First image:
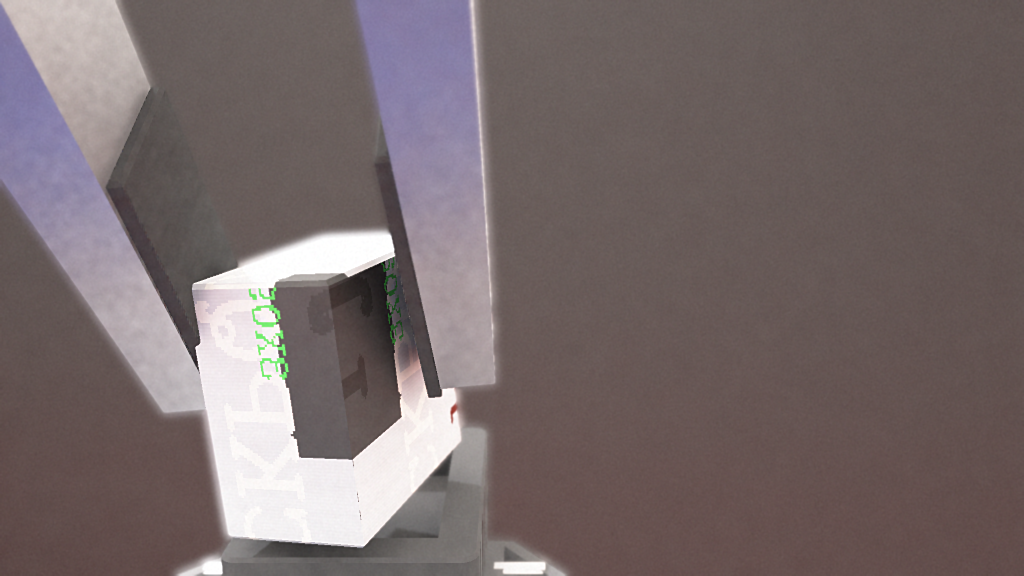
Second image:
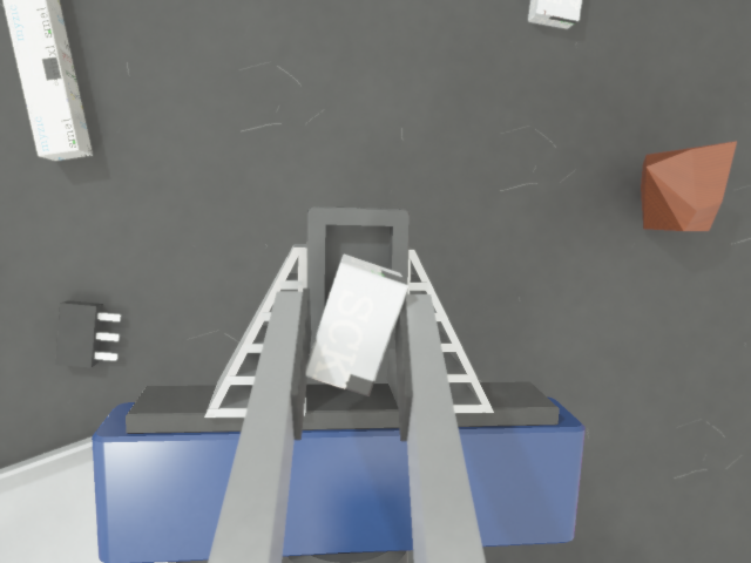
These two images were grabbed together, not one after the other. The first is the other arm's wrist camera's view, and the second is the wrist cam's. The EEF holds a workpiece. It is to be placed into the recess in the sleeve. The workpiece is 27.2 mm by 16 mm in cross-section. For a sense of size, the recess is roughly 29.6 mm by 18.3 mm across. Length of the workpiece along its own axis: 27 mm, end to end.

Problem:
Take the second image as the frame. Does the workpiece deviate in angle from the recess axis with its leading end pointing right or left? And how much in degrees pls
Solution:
5.3° right
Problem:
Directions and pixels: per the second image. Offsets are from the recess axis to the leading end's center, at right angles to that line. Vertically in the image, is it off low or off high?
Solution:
Low
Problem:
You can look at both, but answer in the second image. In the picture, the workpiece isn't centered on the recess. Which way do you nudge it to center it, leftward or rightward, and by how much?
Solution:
Rightward, 1 mm
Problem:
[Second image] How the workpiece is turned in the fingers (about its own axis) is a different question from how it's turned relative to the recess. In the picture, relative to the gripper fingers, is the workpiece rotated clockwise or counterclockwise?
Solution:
It's rotated clockwise.
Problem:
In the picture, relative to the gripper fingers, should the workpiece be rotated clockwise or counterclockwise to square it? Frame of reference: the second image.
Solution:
It should be rotated counterclockwise.
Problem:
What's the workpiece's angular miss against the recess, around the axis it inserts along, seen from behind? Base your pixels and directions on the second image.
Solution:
17.5 degrees clockwise
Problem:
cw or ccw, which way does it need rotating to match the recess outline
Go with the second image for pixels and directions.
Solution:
ccw
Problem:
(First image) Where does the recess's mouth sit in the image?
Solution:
[375, 481]
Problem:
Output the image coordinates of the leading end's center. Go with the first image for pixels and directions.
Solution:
[356, 487]
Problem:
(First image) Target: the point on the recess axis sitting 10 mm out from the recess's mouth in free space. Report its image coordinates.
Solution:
[372, 405]
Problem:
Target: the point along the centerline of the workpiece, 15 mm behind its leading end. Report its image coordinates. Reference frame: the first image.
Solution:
[339, 364]
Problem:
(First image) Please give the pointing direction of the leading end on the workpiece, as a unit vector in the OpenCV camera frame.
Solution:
[0.09, 0.97, 0.21]
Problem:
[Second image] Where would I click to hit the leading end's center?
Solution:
[355, 311]
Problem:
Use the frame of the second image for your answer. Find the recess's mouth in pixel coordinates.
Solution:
[358, 279]
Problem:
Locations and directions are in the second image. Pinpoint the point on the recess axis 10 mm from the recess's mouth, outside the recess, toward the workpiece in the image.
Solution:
[362, 284]
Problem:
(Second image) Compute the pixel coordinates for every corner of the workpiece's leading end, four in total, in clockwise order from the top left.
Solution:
[344, 256], [397, 274], [366, 364], [313, 347]
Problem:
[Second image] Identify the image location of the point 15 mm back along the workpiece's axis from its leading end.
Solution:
[355, 321]
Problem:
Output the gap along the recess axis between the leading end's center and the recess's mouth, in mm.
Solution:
3
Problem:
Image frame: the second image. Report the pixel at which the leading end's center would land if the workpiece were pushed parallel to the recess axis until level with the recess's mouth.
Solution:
[354, 309]
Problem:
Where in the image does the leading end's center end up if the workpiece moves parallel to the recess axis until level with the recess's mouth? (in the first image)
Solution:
[357, 510]
